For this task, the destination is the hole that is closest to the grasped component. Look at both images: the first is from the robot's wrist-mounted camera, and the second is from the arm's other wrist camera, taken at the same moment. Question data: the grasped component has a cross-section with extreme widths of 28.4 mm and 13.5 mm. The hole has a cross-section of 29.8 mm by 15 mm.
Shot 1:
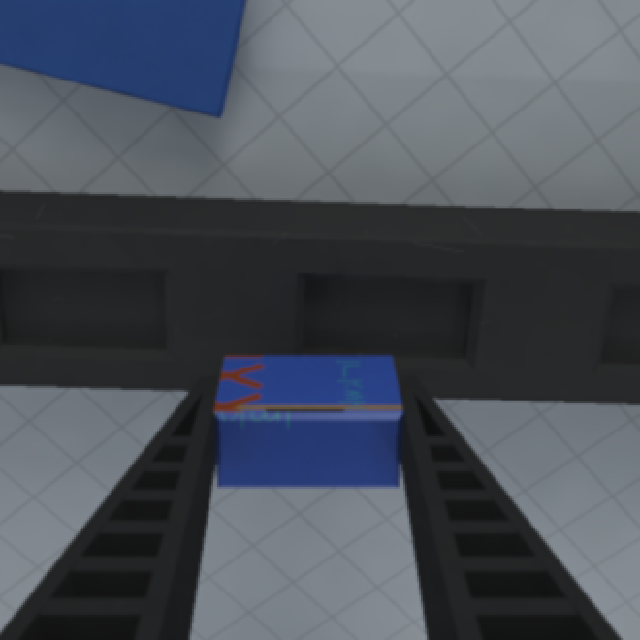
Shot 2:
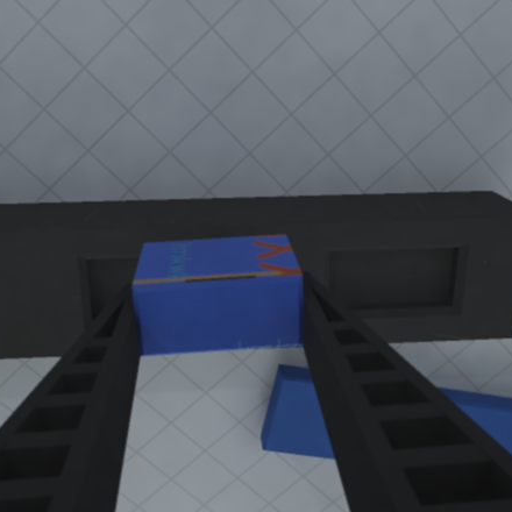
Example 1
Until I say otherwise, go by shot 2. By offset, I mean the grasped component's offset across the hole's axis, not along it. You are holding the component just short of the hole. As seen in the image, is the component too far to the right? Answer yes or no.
Yes
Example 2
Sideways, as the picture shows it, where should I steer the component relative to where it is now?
Further left
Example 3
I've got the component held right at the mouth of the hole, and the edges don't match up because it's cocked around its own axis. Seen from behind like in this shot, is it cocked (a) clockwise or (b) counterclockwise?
b
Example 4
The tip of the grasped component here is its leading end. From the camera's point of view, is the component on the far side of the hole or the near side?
The near side
